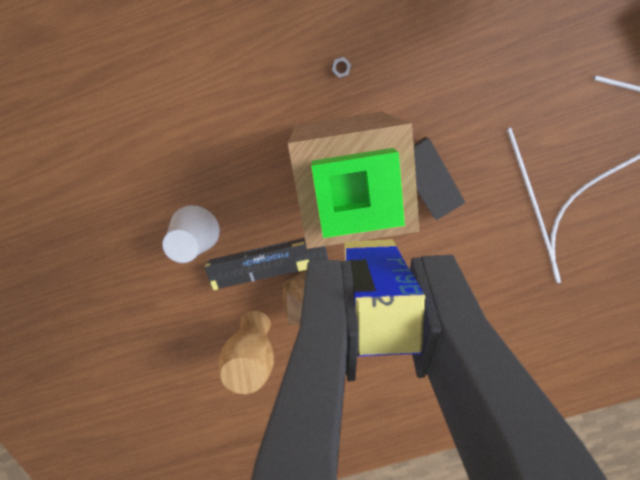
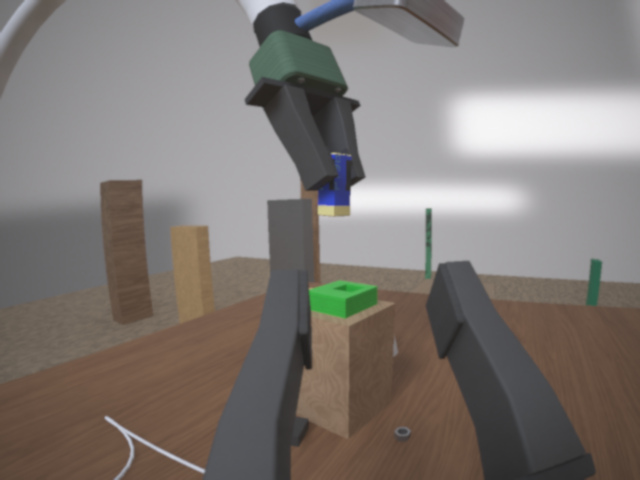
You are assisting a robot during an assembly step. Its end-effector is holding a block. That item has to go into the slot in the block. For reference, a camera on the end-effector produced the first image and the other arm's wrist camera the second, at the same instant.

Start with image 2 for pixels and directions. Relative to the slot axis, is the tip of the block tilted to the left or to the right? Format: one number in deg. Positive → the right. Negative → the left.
-2.4
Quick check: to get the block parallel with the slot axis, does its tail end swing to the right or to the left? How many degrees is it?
left, 2.4°
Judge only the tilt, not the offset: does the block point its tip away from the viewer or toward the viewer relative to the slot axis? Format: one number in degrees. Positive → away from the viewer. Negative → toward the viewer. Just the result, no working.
1.7
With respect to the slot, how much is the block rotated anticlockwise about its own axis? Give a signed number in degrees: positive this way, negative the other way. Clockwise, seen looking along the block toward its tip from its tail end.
-6.4
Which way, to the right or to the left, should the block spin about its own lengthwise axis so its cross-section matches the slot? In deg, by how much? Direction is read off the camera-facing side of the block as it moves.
right, 6.4°
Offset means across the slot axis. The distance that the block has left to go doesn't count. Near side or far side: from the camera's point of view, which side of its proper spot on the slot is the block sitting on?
Far side
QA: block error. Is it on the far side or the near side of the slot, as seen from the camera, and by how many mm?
Far side, 7 mm
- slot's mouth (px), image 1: [350, 191]
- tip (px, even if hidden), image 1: [368, 262]
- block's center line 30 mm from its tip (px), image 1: [383, 306]
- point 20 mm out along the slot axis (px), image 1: [355, 205]
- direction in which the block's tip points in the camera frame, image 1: [-0.01, -0.32, 0.95]
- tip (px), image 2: [334, 215]
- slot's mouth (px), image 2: [348, 288]
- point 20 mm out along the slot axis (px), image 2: [348, 257]
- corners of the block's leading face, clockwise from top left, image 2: [319, 215], [334, 214], [348, 216], [334, 216]
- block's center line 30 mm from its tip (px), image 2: [334, 169]
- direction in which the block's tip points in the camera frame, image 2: [-0.02, 0.99, 0.17]
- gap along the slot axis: 47 mm
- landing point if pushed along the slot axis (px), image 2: [335, 285]
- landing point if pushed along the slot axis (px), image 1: [354, 216]
